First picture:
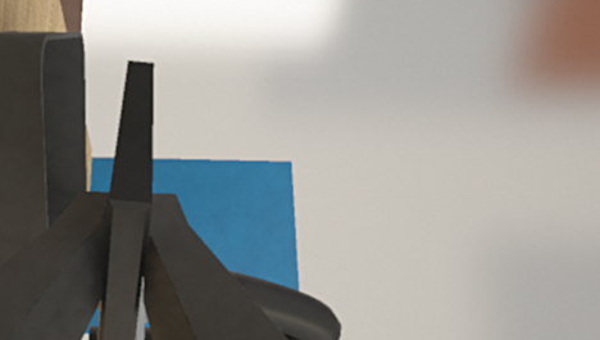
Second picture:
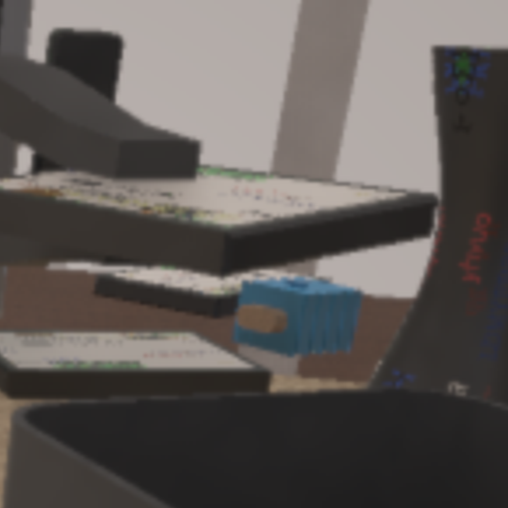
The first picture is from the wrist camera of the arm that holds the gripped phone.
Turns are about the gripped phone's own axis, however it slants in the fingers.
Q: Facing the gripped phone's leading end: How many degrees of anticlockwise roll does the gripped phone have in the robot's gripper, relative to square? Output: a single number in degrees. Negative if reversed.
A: 4

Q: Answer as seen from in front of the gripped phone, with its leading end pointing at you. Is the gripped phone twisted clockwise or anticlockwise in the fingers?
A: Anticlockwise

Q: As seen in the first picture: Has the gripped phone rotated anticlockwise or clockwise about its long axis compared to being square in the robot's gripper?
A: Clockwise
